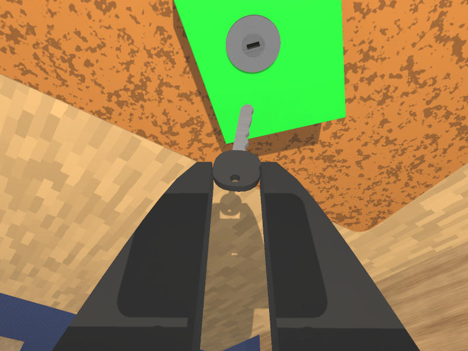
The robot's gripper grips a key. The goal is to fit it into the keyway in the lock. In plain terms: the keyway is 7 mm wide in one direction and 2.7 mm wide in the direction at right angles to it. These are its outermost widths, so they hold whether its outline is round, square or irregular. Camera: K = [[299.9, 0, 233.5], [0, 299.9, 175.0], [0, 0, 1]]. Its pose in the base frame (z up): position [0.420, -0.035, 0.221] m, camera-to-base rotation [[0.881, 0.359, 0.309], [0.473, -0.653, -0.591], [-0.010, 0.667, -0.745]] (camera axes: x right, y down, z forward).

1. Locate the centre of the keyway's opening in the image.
(253, 45)
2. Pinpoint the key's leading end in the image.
(248, 106)
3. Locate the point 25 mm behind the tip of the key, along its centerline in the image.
(242, 139)
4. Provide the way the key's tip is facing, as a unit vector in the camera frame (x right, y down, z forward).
[0.14, -0.76, 0.64]
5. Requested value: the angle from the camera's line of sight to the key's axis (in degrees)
37
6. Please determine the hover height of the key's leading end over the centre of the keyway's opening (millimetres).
33
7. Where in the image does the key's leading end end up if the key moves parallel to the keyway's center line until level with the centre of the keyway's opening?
(246, 79)
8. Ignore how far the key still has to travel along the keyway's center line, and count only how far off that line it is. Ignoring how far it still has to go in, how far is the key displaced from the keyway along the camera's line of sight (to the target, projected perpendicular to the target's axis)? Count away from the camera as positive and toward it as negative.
+19 mm
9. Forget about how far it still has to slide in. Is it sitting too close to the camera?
No
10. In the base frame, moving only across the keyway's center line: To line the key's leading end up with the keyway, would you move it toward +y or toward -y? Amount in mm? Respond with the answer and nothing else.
18 mm +y
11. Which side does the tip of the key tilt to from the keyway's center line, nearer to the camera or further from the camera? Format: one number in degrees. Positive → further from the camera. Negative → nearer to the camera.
-7
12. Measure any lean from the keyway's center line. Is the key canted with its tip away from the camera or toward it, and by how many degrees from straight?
Tip toward the camera, 7°
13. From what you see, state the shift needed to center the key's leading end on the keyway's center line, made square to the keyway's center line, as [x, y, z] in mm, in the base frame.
[-6.5, 18.2, 0.0]
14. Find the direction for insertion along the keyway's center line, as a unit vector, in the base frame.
[0.00, 0.00, -1.00]
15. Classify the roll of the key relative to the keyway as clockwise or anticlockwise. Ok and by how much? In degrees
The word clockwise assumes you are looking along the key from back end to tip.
15° clockwise
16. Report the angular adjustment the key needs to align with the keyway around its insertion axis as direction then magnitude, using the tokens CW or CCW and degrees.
CCW 15
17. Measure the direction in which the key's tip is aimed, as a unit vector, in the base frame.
[0.05, 0.18, -0.98]
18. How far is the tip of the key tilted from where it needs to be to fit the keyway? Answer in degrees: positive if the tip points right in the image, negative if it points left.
+8°
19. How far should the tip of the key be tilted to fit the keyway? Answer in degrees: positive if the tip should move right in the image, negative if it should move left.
-8°
